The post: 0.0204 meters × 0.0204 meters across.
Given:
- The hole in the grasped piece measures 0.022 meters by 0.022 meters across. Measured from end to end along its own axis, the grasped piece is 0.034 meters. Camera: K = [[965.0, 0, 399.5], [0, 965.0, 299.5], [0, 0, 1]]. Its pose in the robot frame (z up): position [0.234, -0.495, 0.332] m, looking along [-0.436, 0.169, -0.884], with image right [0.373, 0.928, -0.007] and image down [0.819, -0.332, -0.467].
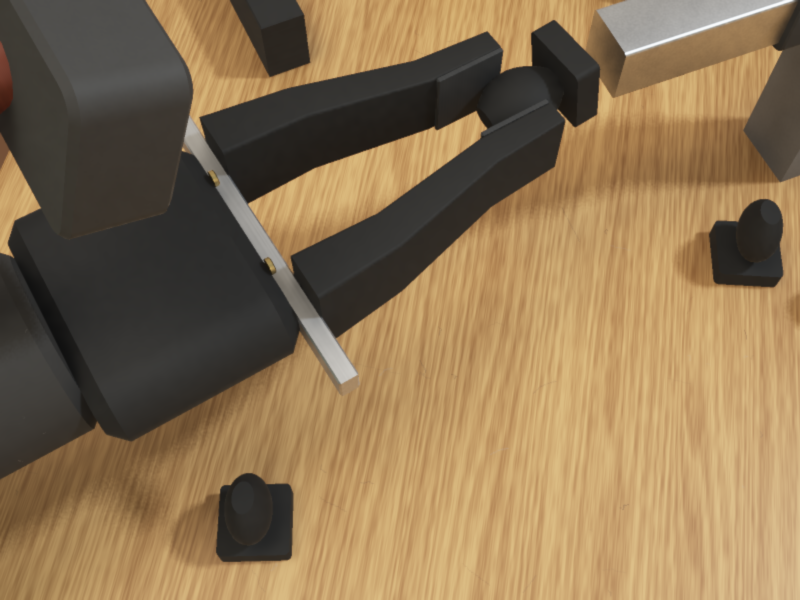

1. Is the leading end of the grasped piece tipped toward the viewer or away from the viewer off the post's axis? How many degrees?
0°

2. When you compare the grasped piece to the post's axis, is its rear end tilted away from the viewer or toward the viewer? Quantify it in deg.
0°

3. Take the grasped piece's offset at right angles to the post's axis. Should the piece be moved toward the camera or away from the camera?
toward the camera

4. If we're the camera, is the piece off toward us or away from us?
away from us

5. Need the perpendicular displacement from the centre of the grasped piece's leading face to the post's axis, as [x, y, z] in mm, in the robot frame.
[1.9, 0.0, 4.4]

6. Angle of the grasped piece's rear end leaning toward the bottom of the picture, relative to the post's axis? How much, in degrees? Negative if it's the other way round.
12

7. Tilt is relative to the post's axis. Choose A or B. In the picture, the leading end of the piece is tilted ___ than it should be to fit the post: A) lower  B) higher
B

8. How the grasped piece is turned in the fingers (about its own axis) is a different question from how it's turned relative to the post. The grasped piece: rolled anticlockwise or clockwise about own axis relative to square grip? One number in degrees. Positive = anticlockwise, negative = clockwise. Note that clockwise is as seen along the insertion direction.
3

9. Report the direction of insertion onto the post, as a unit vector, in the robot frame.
[0.00, 1.00, 0.00]

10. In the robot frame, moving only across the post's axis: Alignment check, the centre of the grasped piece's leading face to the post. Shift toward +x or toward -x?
+x

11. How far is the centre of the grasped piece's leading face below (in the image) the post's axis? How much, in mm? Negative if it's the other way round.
1.1

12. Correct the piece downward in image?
No

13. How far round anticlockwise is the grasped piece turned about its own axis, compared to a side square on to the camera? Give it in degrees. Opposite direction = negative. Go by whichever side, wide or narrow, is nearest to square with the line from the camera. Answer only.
34

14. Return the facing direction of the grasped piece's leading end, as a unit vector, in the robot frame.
[-0.16, 0.98, 0.12]

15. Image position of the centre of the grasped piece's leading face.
(575, 67)

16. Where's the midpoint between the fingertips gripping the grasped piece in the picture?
(520, 99)

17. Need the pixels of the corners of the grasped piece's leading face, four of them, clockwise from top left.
(553, 17), (601, 66), (597, 116), (553, 69)

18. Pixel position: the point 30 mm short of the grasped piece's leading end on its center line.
(496, 114)

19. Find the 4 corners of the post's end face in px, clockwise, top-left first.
(595, 8), (626, 55), (613, 99), (584, 54)

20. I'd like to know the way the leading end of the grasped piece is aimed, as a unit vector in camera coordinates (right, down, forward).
[0.85, -0.51, 0.13]

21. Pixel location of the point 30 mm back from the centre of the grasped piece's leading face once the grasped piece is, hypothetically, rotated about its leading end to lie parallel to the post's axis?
(489, 96)

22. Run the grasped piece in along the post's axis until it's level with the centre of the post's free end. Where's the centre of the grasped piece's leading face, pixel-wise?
(599, 60)

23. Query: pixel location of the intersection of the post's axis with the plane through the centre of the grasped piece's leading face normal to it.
(580, 62)
